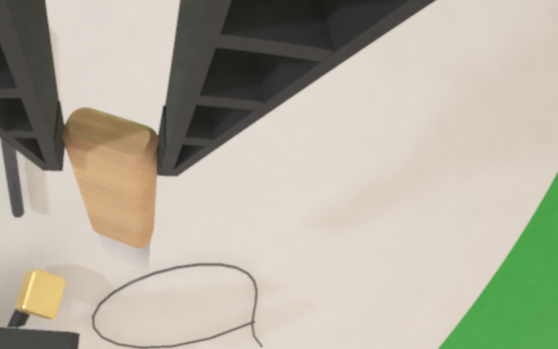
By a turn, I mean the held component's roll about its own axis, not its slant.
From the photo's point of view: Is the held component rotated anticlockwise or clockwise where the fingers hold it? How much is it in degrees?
clockwise, 20°

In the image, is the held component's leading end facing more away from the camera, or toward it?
away
